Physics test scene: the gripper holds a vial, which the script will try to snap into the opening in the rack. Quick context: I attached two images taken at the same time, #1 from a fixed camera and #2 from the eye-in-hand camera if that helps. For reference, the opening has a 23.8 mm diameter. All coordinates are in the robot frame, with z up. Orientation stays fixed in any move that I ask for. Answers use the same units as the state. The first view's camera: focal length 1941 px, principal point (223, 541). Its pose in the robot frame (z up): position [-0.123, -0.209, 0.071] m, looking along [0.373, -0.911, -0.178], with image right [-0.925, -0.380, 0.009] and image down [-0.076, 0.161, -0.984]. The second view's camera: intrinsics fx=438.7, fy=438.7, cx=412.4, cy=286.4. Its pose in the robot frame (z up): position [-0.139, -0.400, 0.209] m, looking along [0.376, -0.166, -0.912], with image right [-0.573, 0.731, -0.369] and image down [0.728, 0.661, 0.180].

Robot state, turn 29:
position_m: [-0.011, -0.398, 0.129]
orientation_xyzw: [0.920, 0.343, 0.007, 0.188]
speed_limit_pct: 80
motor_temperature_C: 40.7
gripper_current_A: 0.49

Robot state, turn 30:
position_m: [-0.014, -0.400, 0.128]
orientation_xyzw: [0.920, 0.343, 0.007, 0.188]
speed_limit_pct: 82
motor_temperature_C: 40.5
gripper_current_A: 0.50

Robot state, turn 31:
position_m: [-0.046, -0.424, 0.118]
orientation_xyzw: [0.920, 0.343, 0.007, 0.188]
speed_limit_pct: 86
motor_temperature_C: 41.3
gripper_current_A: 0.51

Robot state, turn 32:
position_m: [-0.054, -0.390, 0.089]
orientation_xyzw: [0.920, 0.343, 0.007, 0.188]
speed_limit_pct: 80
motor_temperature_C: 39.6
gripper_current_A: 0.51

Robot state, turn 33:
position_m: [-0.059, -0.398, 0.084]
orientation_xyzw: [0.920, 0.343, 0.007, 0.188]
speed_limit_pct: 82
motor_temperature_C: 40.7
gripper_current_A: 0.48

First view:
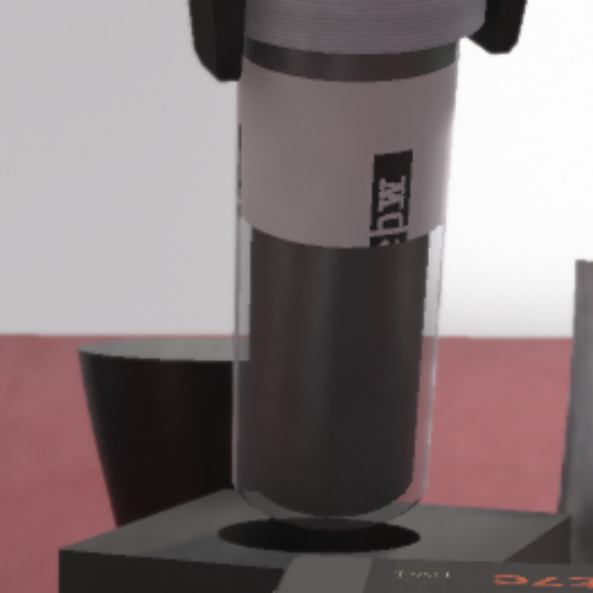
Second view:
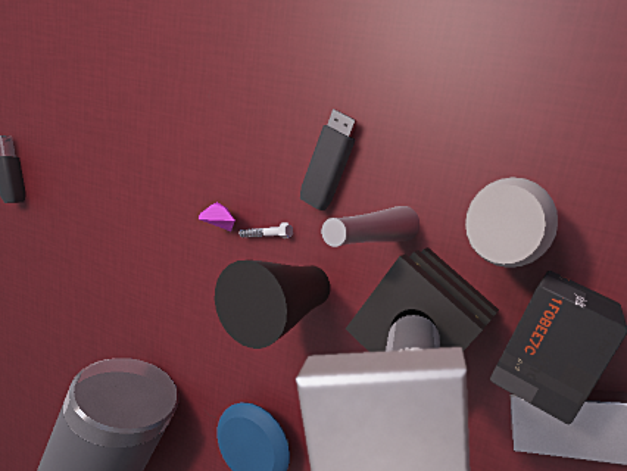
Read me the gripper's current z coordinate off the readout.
0.084

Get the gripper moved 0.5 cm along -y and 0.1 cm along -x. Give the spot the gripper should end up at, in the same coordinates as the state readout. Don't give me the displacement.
[-0.060, -0.403, 0.084]

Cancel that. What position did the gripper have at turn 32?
[-0.054, -0.390, 0.089]
